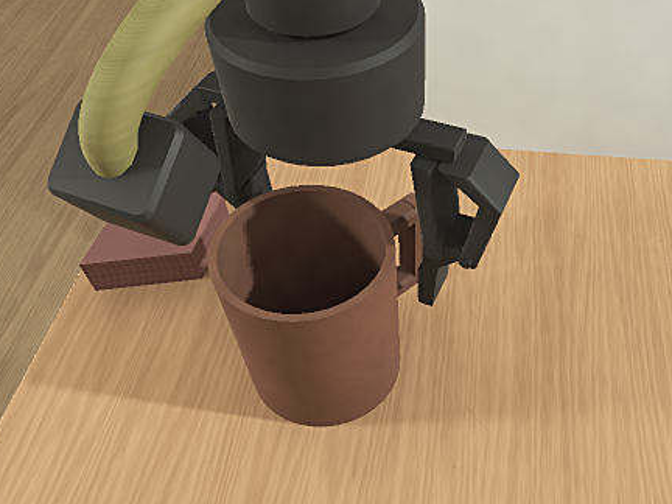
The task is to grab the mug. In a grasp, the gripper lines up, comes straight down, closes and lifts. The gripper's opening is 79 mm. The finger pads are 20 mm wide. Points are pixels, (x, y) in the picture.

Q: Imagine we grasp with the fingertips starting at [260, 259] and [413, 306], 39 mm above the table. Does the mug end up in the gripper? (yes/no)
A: yes
